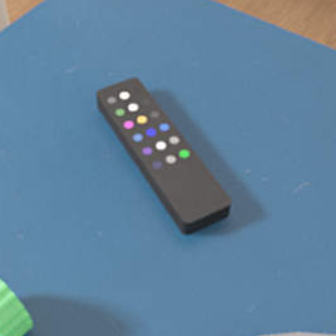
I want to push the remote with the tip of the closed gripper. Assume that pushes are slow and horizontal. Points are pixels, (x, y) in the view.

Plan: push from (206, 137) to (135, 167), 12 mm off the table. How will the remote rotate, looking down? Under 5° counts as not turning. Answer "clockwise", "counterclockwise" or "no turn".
clockwise
